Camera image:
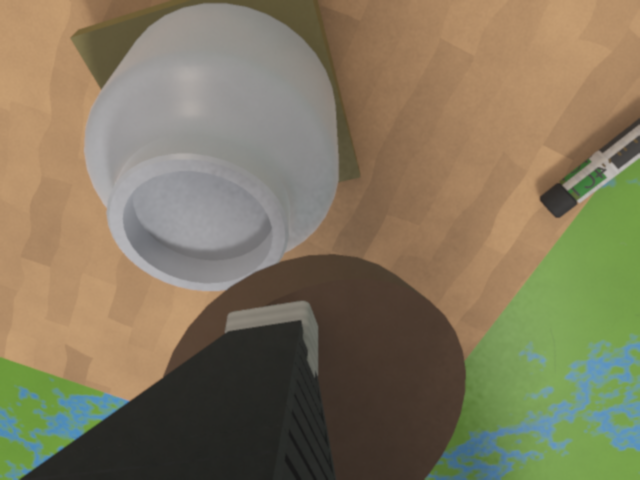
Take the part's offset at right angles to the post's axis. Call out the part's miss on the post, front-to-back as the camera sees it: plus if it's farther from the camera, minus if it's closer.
-13.6 mm
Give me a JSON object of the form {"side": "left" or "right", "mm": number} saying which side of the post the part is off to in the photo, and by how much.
{"side": "right", "mm": 31.1}
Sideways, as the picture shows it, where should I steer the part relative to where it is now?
Further left
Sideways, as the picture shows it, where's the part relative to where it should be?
Too far right
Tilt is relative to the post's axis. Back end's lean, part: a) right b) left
a
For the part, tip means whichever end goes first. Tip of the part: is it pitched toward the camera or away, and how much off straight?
Away, 25°
